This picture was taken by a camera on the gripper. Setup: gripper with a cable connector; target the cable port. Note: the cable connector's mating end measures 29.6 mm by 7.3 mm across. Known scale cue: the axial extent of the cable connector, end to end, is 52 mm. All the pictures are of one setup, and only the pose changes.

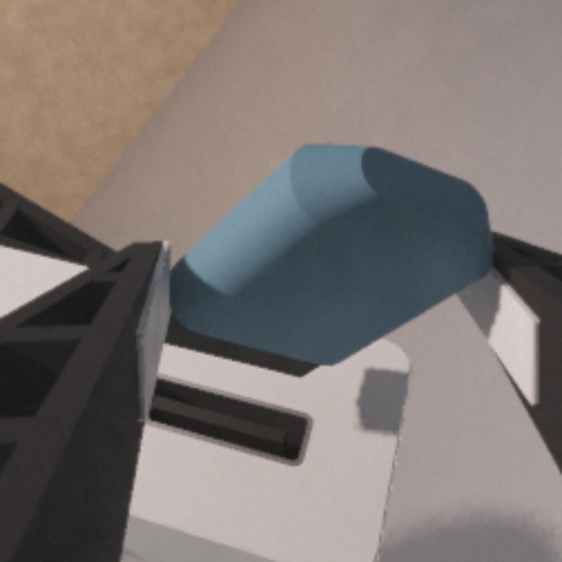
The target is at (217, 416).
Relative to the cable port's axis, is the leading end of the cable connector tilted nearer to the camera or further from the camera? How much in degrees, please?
Further, 15 deg

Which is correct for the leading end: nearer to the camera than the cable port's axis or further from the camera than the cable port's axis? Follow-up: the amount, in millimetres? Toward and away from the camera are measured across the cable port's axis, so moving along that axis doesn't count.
Further, 5 mm

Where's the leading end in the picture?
(226, 338)

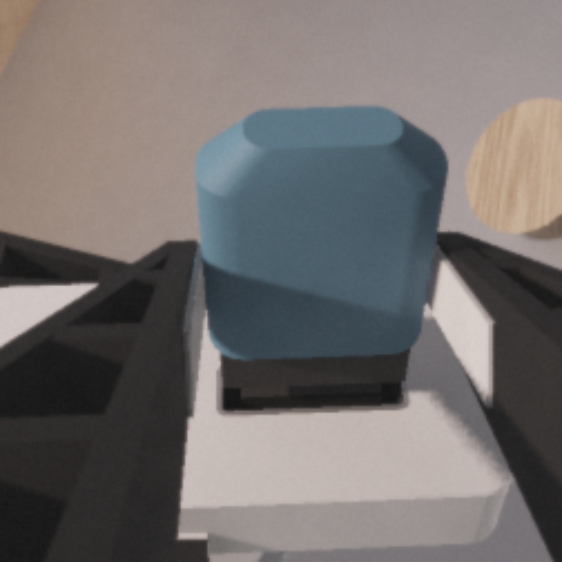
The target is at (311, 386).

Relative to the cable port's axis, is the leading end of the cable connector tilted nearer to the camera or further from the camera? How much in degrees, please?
0 deg

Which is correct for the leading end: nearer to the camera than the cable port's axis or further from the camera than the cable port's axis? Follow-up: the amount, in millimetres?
0 mm

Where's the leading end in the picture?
(312, 366)

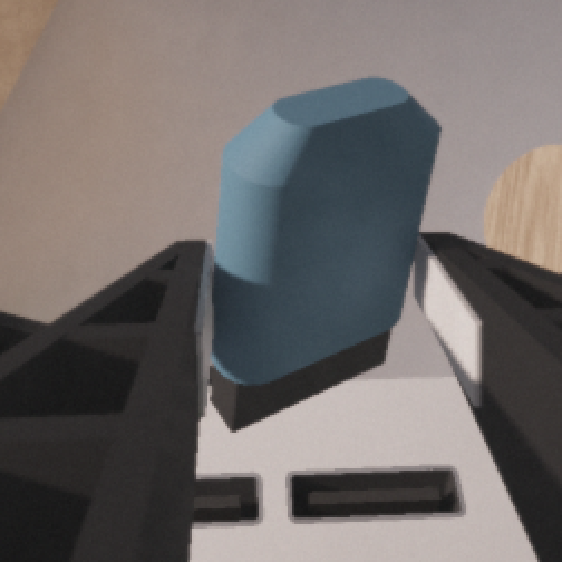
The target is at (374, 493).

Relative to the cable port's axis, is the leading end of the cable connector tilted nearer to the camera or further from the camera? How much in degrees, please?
Nearer, 10 deg

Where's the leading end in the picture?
(300, 381)

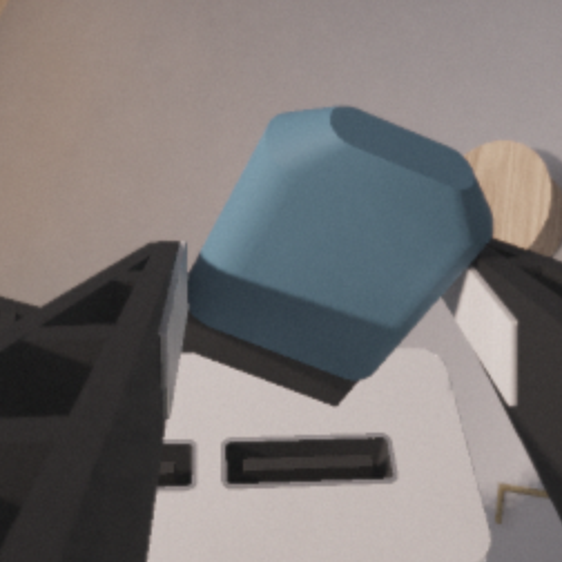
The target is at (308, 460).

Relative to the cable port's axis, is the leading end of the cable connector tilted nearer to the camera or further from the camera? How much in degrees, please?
0 deg

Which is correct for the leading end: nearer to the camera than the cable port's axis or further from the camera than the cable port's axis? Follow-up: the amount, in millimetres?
0 mm

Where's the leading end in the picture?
(256, 357)
